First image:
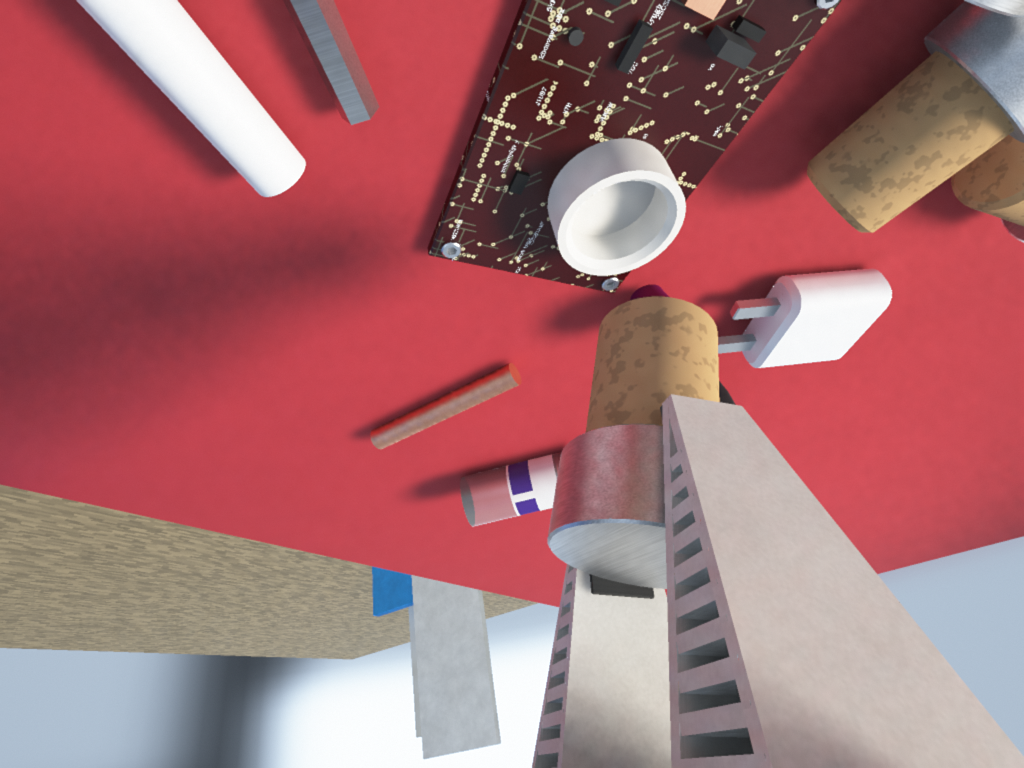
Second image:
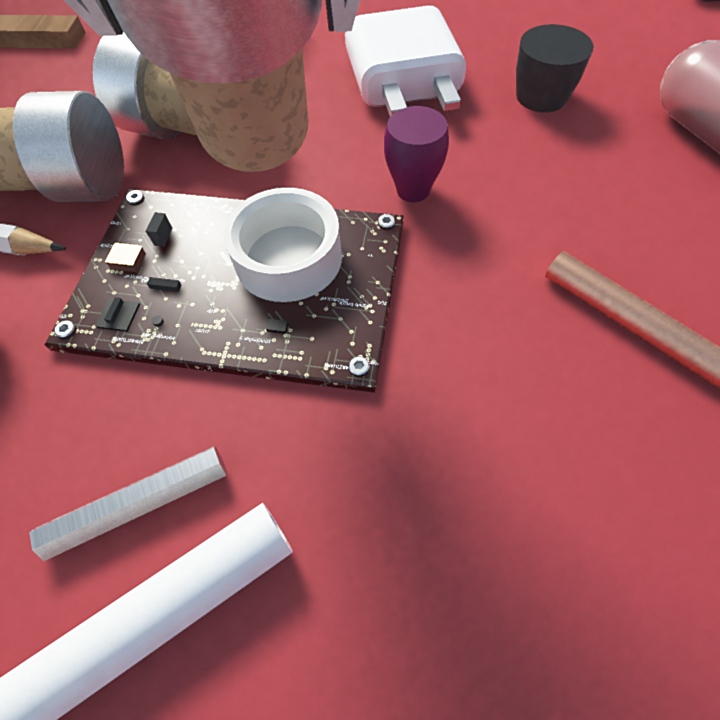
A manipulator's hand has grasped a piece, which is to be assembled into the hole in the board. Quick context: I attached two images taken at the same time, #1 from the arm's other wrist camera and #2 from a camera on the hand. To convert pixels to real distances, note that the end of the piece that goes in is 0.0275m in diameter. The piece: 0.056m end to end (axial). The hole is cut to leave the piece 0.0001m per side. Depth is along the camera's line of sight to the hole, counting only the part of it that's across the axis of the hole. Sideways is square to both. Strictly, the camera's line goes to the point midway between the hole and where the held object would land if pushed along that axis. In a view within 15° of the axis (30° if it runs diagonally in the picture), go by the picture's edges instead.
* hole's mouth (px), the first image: x=621, y=228
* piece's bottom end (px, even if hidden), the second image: x=253, y=125
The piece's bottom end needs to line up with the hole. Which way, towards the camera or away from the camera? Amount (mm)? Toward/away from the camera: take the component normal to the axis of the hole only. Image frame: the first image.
1.2 mm away
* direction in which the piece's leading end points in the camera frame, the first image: [0.19, -0.82, 0.55]
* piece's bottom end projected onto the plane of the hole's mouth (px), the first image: x=615, y=227
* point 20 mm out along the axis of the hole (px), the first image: x=642, y=278
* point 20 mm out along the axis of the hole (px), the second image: x=268, y=177
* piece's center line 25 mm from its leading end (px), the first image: x=651, y=418
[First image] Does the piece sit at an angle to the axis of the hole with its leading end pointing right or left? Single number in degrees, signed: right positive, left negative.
18
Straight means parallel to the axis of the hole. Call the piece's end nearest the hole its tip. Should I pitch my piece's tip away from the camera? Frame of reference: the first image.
No.
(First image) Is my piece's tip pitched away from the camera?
Yes.
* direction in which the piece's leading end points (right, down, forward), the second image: [-0.06, 0.17, 0.98]
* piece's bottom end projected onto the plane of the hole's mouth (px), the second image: x=280, y=232
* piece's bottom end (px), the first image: x=656, y=330
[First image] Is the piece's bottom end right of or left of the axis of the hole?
left
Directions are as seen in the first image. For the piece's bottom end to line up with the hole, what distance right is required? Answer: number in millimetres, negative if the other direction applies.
1.5
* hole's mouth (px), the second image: x=281, y=228
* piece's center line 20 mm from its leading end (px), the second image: x=238, y=65
